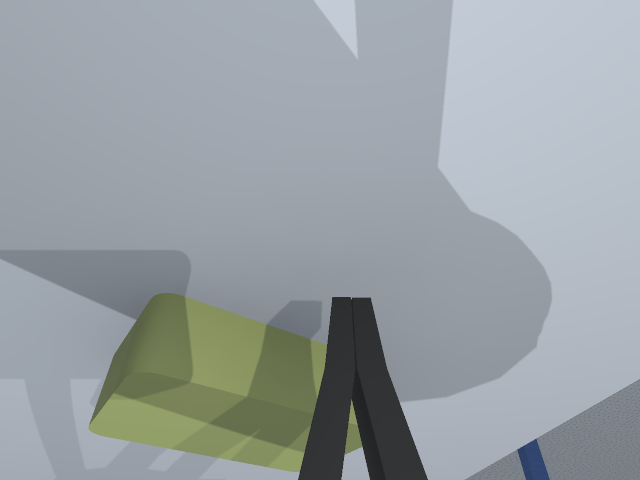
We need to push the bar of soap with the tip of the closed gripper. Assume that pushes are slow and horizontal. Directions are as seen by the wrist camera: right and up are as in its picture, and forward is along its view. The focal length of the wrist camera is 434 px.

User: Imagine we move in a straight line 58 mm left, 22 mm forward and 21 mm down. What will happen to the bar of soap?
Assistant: It slides, and turns counterclockwise by about 30° (seen from above).
